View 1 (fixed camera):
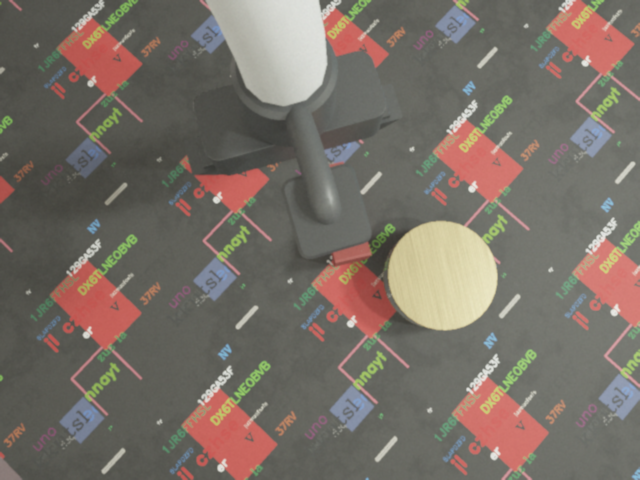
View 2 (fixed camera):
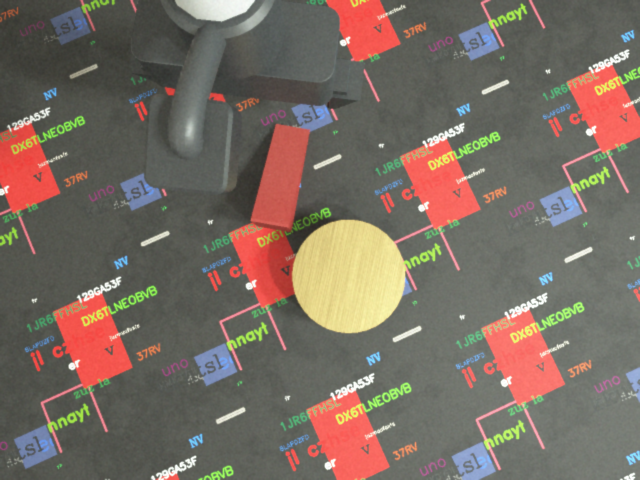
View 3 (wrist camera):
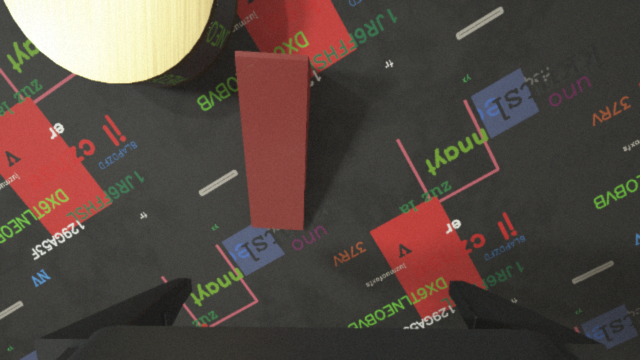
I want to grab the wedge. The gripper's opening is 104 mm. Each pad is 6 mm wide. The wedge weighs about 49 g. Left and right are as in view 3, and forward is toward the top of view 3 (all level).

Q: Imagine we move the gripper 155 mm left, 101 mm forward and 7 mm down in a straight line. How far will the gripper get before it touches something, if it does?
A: All the way
